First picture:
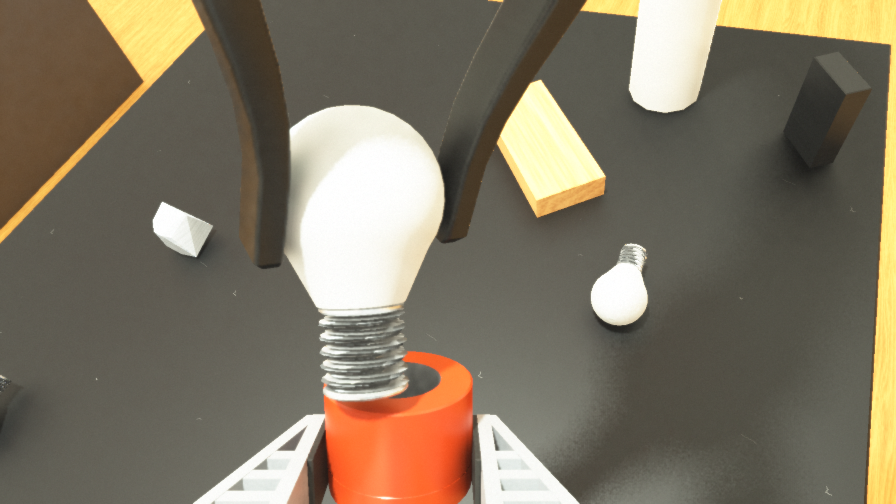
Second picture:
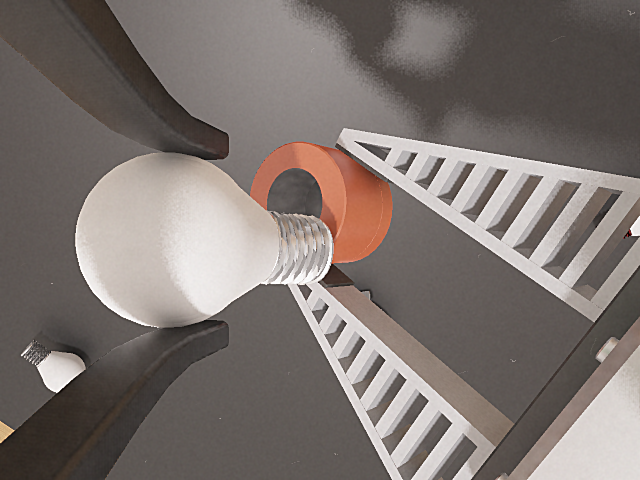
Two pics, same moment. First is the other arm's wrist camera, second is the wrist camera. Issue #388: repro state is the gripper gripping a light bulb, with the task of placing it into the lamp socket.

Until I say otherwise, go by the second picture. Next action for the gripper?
Swing the light bulb's rear end 4° down in the image and 11° towards the camera, pivoting on its leading end. Move the light bulb 12 mm up in the image and 9 mm away from the camera. Then guide it straight in.
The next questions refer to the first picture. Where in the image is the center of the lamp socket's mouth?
(398, 378)
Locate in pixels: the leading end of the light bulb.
(366, 390)
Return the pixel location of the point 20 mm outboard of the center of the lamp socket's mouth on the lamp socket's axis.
(396, 290)
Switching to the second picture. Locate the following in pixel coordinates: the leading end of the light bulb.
(311, 250)
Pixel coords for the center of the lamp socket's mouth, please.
(293, 203)
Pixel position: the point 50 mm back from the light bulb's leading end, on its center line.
(107, 235)
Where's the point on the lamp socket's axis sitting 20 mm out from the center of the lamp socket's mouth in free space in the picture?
(239, 198)
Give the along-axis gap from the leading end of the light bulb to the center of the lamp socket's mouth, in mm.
4 mm
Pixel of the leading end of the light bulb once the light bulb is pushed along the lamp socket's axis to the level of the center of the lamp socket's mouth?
(321, 250)
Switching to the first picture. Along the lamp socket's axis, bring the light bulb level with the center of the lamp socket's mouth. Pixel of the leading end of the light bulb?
(366, 409)
